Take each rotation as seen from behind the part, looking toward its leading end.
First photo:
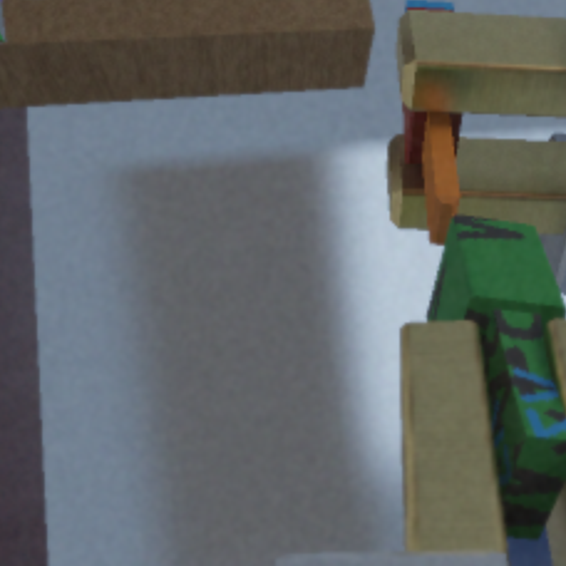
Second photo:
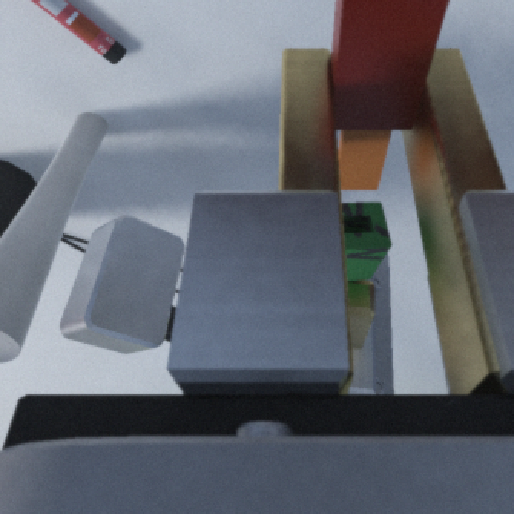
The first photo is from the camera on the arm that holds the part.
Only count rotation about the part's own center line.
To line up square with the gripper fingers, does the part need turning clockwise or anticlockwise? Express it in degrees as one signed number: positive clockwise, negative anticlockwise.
-11.4
